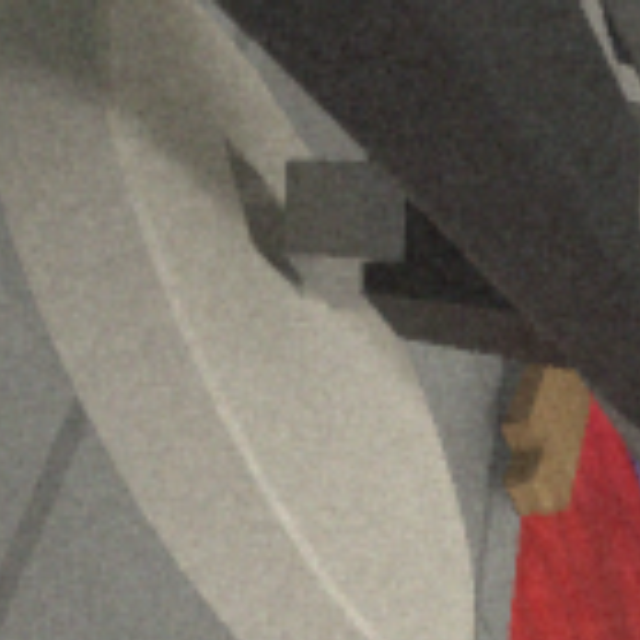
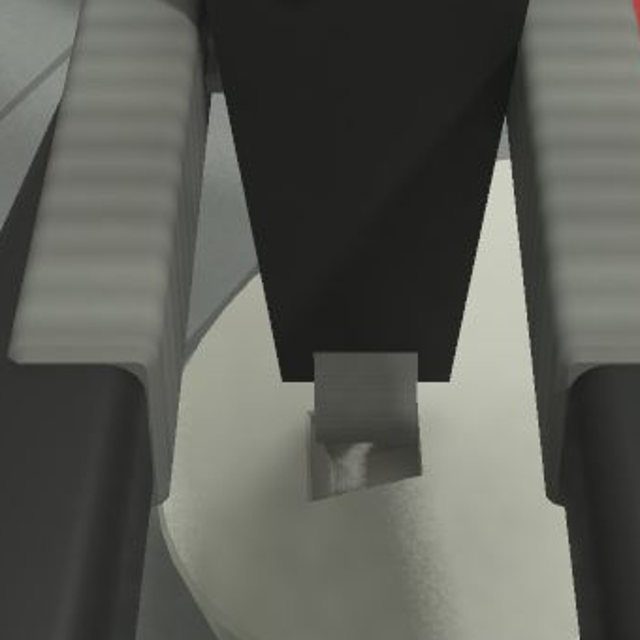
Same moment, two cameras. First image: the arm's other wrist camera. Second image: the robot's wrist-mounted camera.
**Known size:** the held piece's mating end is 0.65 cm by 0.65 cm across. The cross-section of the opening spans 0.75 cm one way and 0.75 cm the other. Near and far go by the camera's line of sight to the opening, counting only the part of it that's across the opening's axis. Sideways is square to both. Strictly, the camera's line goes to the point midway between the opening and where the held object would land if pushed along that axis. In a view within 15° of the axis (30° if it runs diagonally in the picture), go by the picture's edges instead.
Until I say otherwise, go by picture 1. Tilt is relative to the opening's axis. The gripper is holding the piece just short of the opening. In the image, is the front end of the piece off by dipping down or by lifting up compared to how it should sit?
up
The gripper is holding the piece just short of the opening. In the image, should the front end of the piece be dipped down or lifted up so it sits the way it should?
down
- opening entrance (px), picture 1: (267, 221)
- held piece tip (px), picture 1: (307, 235)
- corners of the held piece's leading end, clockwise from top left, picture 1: (285, 157), (332, 217), (328, 308), (280, 254)
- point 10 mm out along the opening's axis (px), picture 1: (406, 183)
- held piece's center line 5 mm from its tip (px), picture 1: (379, 238)
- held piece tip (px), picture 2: (365, 407)
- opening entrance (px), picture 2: (362, 442)
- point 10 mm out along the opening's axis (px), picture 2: (315, 340)
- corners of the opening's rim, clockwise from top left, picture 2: (309, 414), (412, 388), (419, 473), (310, 499)
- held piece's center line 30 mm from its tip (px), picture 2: (366, 42)
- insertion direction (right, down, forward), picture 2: [0.31, 0.78, 0.54]
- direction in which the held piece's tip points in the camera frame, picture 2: [0.00, 0.83, 0.56]
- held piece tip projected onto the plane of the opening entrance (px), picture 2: (374, 427)
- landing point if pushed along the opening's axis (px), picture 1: (279, 242)
